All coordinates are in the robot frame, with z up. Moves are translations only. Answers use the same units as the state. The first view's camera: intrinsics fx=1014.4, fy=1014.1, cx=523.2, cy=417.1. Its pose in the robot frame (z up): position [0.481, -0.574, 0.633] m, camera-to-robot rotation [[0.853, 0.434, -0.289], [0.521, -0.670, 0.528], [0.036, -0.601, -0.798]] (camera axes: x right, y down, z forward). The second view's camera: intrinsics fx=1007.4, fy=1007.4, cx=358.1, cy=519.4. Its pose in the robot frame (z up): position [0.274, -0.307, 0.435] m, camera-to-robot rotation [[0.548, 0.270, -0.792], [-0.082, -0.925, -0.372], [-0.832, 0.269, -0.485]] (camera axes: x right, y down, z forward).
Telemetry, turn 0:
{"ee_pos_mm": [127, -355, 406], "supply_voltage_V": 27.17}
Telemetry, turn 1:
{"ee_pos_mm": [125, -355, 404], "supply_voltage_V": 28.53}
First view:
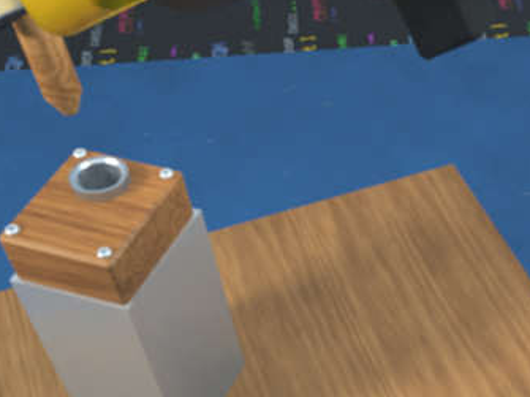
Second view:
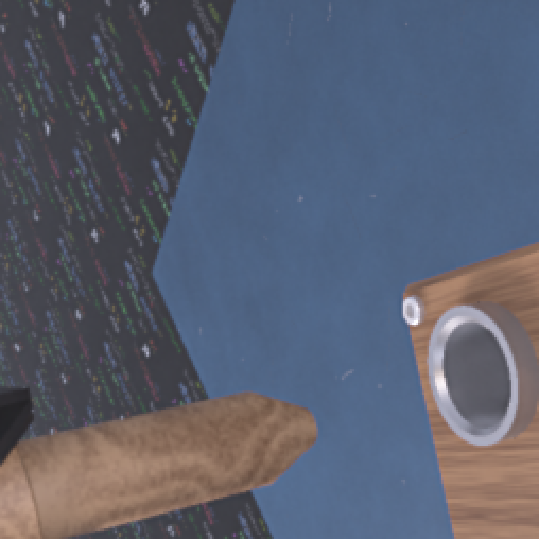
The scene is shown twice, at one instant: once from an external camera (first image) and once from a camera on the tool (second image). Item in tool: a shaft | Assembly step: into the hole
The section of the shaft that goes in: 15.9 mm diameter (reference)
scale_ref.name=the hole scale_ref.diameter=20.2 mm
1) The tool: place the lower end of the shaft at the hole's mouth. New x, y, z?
[126, -354, 369]
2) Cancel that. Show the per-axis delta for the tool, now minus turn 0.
[-2, 0, -2]
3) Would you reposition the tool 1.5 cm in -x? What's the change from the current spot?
[-15, 0, 0]
